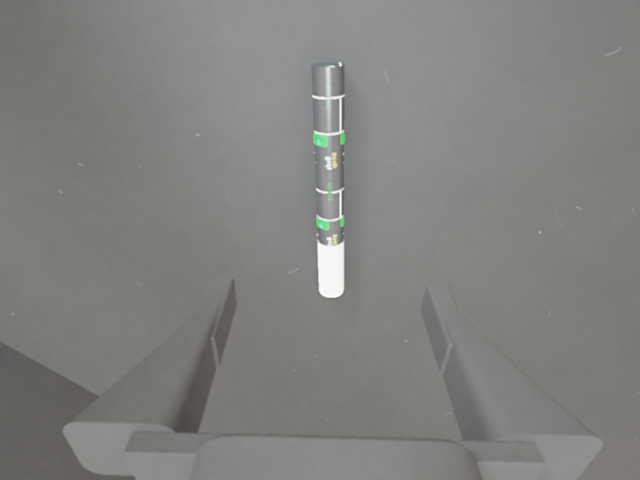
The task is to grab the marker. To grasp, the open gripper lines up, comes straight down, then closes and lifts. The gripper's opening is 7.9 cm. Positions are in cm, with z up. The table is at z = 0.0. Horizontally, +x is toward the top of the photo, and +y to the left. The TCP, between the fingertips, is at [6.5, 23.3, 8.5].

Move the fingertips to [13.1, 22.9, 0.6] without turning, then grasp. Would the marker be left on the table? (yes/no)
no
